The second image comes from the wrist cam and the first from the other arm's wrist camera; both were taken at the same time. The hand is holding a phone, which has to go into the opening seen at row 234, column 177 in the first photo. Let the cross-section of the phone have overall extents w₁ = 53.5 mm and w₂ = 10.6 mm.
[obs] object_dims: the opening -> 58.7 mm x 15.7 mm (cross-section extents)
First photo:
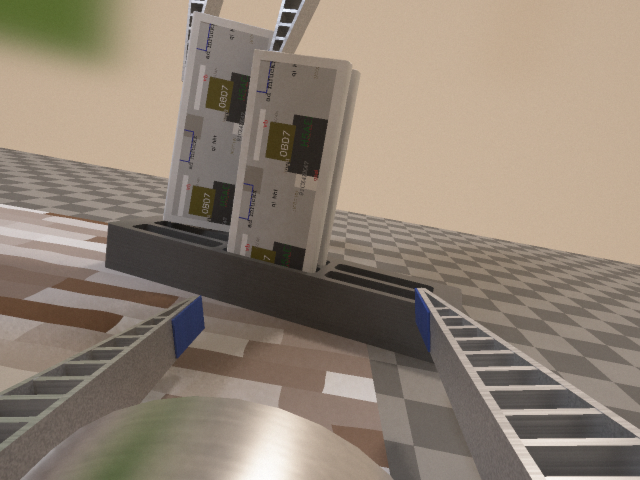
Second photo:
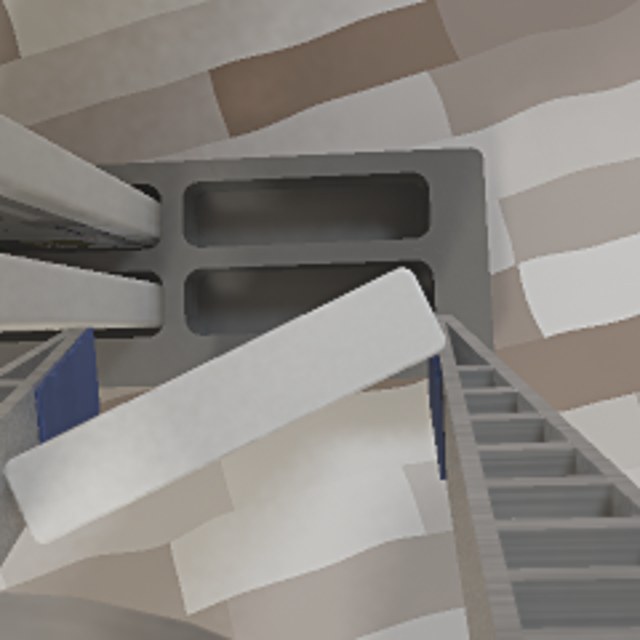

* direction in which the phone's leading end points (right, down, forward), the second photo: [0.10, 0.08, 0.99]
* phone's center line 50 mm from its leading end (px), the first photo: (215, 154)

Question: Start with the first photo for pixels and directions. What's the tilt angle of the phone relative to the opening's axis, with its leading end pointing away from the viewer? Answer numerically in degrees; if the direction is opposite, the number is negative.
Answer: -1.1
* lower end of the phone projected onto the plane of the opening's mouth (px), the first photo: (203, 228)
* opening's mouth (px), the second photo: (305, 209)

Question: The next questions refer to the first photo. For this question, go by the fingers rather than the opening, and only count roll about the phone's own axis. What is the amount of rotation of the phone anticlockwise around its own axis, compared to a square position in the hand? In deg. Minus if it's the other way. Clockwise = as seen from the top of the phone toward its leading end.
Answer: +23.9
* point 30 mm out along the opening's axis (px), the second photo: (295, 195)

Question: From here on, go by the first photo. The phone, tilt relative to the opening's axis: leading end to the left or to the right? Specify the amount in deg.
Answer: left, 2.2°

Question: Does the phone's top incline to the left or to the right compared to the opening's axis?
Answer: right
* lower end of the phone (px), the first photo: (203, 226)
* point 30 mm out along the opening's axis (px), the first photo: (182, 187)
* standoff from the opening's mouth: 1 mm
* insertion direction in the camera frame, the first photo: [-0.17, 0.96, 0.20]
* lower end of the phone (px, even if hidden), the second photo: (315, 345)

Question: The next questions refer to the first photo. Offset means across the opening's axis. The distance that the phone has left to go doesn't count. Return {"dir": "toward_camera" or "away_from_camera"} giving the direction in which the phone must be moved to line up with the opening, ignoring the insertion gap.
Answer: {"dir": "toward_camera"}

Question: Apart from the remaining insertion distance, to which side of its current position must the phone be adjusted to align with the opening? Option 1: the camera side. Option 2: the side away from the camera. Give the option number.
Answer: 1
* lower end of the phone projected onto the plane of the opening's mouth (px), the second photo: (315, 345)
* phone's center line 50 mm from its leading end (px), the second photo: (293, 359)

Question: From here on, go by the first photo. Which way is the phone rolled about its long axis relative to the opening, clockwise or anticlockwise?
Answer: anticlockwise
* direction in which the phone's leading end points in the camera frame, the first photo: [-0.20, 0.96, 0.17]
